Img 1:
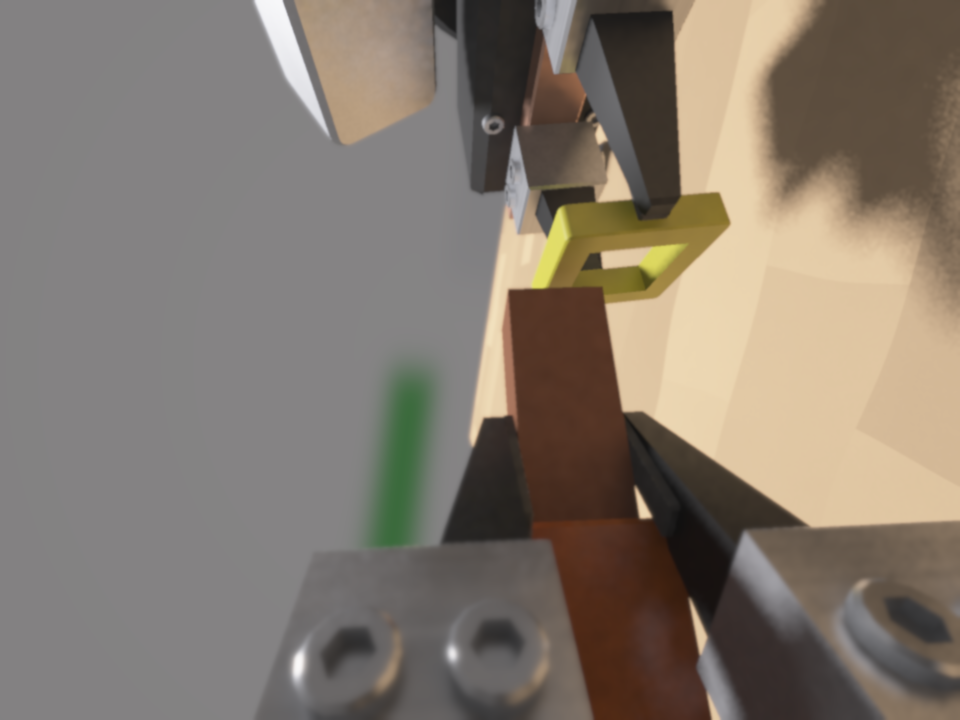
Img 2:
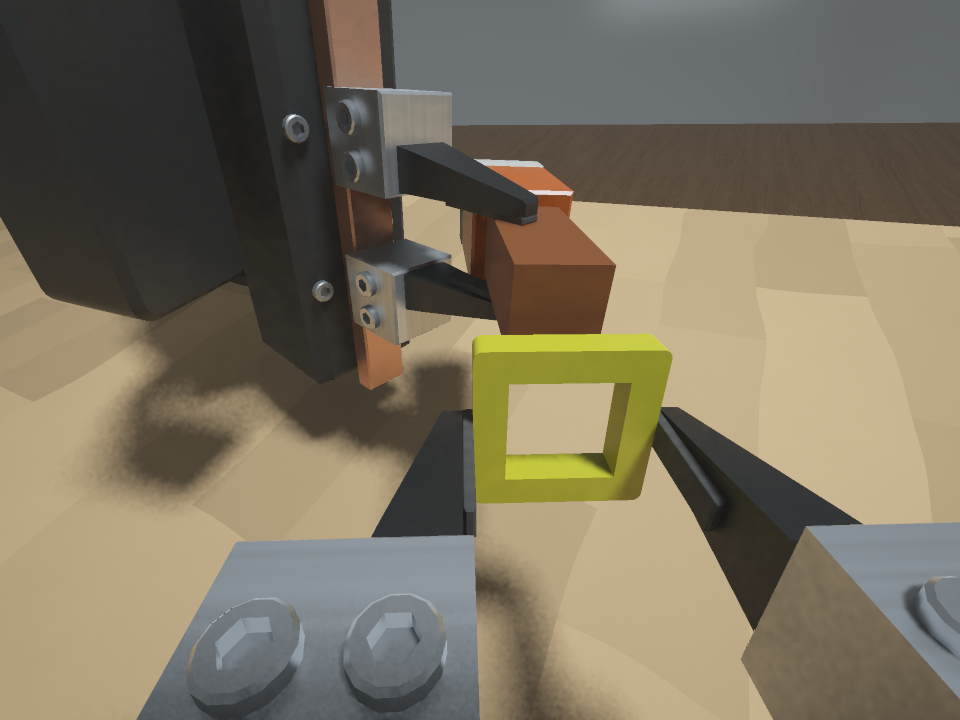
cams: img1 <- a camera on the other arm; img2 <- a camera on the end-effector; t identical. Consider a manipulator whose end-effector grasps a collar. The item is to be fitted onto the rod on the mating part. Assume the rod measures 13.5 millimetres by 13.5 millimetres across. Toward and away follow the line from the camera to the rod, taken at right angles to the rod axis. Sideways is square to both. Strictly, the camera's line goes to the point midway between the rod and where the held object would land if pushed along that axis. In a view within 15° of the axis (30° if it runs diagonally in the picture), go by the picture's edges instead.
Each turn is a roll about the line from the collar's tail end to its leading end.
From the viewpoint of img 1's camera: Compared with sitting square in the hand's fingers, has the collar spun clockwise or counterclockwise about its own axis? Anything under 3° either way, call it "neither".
neither
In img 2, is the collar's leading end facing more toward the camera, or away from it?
Away
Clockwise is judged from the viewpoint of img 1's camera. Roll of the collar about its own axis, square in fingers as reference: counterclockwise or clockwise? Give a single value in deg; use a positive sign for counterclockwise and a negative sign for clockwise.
0
